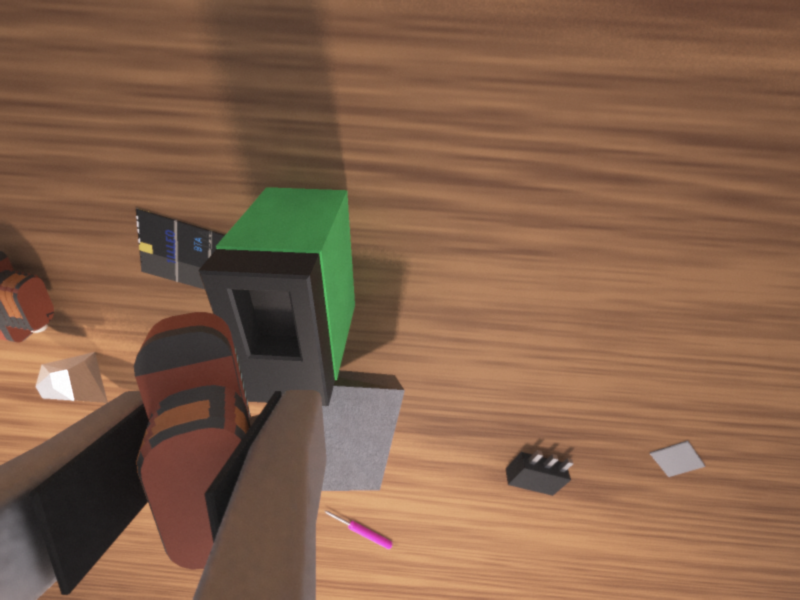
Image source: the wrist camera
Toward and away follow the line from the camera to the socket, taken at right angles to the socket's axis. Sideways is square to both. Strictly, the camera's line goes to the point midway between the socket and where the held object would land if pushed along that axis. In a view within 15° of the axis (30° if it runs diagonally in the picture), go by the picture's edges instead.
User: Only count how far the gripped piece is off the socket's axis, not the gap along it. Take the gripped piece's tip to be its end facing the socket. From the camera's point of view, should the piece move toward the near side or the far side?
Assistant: Toward the far side.
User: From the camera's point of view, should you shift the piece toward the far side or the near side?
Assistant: The far side
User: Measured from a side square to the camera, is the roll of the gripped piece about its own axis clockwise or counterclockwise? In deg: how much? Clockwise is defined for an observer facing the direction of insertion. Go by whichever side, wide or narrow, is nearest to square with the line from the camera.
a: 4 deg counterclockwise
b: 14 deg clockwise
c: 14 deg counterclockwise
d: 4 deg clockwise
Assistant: c
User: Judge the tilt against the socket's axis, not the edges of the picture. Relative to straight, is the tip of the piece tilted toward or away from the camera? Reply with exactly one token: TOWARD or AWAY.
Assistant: AWAY
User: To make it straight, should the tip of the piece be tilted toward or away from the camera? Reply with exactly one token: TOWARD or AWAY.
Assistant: TOWARD
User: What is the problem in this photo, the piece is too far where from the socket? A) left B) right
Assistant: A
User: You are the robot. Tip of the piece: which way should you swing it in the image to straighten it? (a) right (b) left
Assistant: a
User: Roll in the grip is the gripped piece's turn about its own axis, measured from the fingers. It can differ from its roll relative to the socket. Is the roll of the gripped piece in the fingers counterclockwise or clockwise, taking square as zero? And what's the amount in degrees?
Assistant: 3 deg counterclockwise
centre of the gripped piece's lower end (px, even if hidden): x=213, y=397
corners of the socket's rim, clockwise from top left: x=230, y=290, x=287, y=293, x=300, y=359, x=249, y=356
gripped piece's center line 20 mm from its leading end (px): x=210, y=442
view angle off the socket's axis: 46 deg
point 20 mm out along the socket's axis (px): x=246, y=370
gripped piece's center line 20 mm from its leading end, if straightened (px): x=174, y=469
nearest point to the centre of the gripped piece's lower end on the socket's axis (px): x=224, y=413
